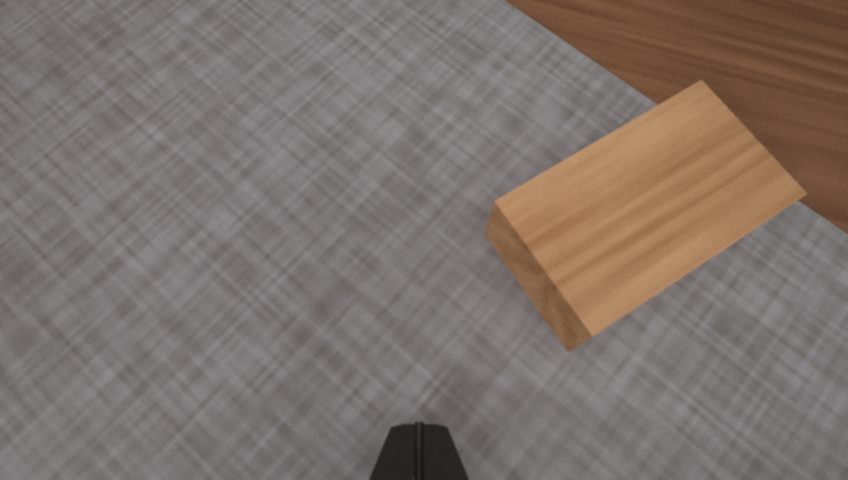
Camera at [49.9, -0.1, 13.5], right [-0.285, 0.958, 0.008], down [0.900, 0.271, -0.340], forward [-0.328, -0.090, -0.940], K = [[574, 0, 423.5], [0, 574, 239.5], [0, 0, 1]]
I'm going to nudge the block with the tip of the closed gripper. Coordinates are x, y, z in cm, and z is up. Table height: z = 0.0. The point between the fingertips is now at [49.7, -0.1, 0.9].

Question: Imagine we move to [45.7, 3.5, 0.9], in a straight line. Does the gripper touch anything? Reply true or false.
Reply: true
